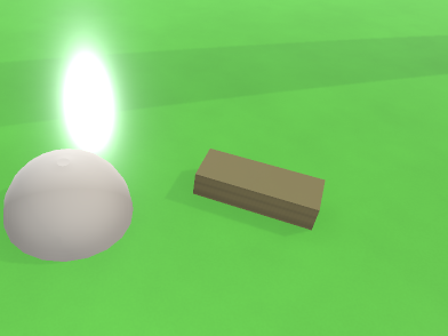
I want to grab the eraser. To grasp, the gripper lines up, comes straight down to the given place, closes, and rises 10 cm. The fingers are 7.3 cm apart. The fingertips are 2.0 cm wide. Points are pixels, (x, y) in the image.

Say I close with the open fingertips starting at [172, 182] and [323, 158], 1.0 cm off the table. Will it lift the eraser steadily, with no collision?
No
